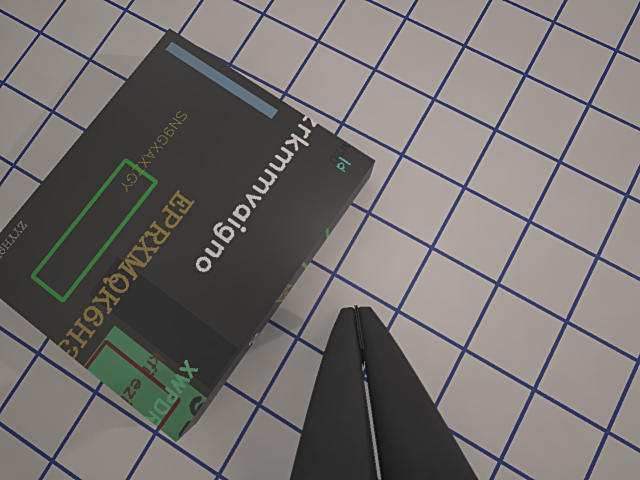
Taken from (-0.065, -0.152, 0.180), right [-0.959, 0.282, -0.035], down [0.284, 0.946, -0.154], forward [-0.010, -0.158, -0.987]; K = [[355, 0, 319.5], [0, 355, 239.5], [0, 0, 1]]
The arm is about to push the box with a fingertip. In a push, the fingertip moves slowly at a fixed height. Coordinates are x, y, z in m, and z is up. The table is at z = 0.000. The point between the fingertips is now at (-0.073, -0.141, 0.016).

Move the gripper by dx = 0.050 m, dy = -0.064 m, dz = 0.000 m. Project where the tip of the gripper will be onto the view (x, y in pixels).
(216, 213)

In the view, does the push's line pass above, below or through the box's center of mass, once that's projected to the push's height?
Above it

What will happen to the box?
It slides, and turns counterclockwise by about 10° (seen from above).

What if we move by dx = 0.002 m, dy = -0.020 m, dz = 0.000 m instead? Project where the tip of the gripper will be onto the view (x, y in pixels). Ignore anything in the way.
(339, 272)

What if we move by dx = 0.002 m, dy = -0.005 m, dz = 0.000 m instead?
(347, 303)

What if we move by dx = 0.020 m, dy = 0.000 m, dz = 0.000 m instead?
(313, 326)

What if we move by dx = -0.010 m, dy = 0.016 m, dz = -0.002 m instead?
(386, 341)
